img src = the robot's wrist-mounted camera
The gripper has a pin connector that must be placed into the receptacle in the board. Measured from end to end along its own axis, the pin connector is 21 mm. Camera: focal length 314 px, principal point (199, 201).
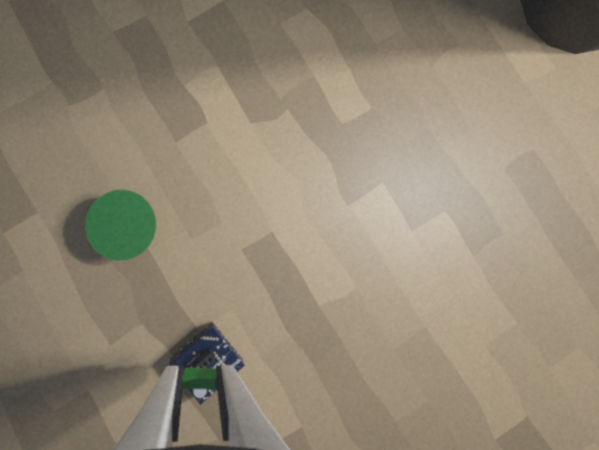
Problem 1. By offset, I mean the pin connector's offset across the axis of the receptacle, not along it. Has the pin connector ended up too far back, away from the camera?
No
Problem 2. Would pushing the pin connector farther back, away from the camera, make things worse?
No
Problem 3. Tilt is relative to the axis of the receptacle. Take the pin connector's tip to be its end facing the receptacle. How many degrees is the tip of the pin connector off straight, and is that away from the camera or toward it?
5°, away from the camera
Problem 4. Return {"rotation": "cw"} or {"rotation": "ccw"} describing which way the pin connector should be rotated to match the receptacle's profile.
{"rotation": "ccw"}
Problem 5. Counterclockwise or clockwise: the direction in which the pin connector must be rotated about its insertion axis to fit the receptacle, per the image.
counterclockwise
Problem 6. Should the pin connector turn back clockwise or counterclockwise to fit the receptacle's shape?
counterclockwise
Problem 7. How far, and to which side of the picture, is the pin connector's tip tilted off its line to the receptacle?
5° to the right
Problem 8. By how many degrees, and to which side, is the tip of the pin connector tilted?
5° to the right
